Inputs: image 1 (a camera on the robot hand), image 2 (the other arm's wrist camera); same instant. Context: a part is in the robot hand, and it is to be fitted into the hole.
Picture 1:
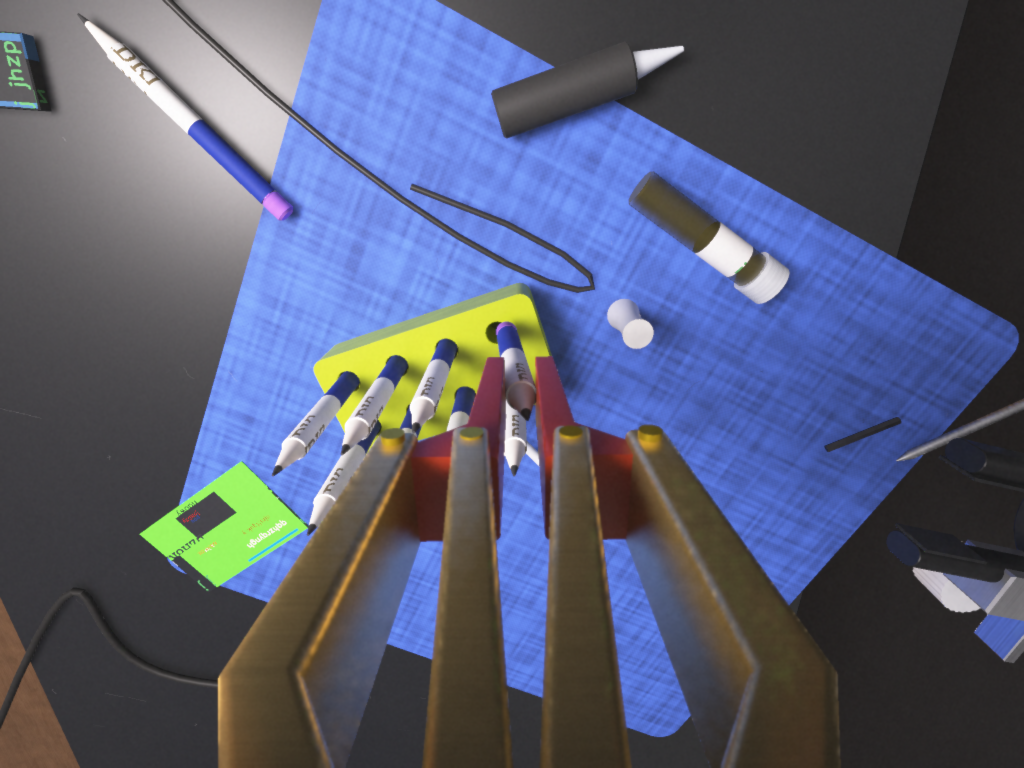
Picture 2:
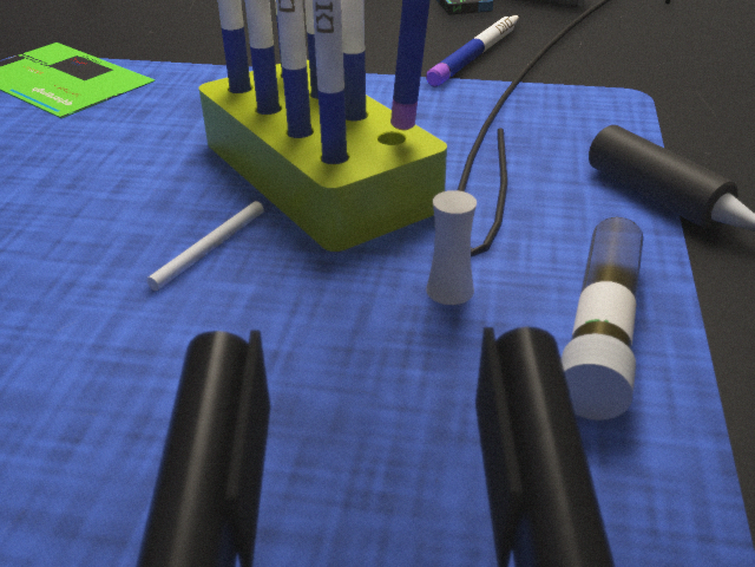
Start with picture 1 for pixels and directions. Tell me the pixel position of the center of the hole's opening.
[497, 333]
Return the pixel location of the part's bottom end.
[506, 331]
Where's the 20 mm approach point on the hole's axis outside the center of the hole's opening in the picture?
[495, 346]
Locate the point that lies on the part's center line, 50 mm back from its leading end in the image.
[513, 361]
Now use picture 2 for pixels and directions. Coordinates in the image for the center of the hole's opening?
[391, 138]
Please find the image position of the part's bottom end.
[402, 125]
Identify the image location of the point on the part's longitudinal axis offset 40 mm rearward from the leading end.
[414, 15]
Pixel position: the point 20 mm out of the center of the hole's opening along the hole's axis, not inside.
[391, 86]
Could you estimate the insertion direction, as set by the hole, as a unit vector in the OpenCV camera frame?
[0.01, 0.79, 0.61]
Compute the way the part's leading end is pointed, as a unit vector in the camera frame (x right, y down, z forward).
[-0.08, 0.76, 0.64]
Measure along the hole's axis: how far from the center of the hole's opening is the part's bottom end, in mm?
6.5 mm
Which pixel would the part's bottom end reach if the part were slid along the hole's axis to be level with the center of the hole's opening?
[402, 142]
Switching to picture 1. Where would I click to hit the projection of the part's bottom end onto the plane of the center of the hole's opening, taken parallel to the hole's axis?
[506, 327]
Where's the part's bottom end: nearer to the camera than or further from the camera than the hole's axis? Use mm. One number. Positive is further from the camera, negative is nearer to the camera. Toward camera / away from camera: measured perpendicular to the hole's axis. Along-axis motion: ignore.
-3.2
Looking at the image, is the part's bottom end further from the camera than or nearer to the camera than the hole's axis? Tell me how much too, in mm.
Nearer, 3.2 mm
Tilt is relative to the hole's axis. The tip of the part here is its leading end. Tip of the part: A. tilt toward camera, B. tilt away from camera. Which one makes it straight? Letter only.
A
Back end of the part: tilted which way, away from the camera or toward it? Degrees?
Toward the camera, 5°
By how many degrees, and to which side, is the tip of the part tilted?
3° to the left
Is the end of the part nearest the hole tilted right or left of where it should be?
left
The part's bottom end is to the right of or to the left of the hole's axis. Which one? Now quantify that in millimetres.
Right, 3.8 mm
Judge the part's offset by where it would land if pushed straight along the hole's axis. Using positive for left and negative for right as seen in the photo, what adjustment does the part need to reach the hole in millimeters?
+3.8 mm
